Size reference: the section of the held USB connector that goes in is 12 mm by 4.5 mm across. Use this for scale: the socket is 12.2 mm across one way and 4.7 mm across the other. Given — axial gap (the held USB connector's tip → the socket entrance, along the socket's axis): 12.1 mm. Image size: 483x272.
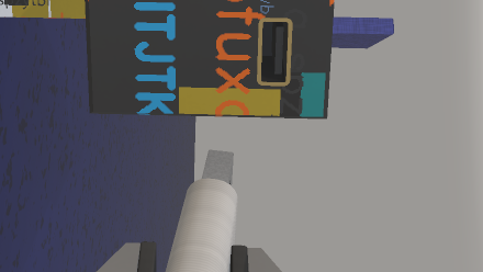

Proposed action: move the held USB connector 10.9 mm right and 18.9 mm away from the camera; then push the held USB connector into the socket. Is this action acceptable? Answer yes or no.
No. That move goes the wrong way. Tilt the held USB connector's rear end 6° right, pivoting on its tip. Move the held USB connector 10.9 mm right and 18.9 mm toward the camera. Then push it straight in.
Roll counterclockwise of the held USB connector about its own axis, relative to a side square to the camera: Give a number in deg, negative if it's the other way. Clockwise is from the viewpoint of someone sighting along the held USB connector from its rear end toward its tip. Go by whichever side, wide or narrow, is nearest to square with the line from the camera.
7
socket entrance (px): [274, 52]
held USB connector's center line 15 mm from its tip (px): [208, 233]
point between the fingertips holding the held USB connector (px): [193, 264]
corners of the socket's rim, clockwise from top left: [262, 21], [288, 22], [285, 82], [260, 81]
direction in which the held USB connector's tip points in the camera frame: [0.13, -0.28, 0.95]
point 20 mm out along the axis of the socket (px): [281, 103]
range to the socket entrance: 13.7 cm
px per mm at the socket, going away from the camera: 4.9
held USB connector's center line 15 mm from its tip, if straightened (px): [217, 234]
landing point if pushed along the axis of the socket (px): [220, 143]
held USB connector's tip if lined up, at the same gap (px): [278, 81]
